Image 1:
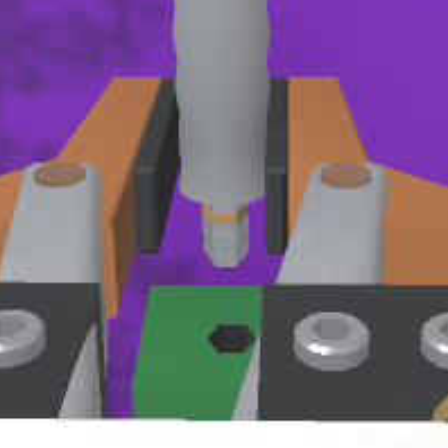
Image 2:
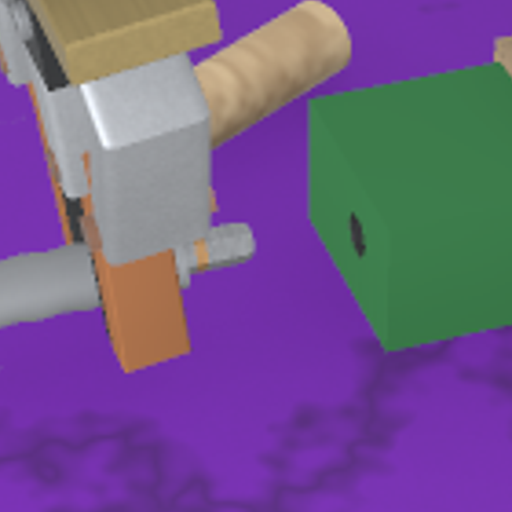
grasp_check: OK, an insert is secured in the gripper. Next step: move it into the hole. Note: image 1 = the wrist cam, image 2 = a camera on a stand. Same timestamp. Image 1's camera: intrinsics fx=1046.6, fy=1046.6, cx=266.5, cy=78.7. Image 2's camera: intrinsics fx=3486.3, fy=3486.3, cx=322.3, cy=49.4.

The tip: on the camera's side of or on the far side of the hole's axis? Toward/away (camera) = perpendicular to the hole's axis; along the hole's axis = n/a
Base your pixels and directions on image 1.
Camera's side
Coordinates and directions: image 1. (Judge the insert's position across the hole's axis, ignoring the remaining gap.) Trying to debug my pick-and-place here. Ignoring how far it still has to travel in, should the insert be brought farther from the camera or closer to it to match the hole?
Farther
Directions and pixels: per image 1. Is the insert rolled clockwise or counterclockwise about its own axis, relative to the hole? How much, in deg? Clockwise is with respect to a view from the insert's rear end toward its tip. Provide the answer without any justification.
0°
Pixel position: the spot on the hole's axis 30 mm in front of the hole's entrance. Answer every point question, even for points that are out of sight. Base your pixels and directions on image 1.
(226, 145)
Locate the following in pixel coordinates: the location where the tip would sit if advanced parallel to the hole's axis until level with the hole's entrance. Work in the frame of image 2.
(357, 218)
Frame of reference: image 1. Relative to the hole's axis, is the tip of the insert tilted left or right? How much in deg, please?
0°
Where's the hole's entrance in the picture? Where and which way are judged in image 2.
(356, 235)
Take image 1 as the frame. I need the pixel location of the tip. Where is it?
(226, 257)
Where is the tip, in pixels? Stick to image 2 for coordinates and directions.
(249, 240)
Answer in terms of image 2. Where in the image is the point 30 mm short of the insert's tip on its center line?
(36, 285)
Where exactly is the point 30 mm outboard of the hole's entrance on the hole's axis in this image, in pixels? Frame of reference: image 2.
(148, 279)
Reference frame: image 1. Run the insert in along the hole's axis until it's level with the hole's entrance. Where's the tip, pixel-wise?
(229, 354)
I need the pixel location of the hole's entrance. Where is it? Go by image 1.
(231, 337)
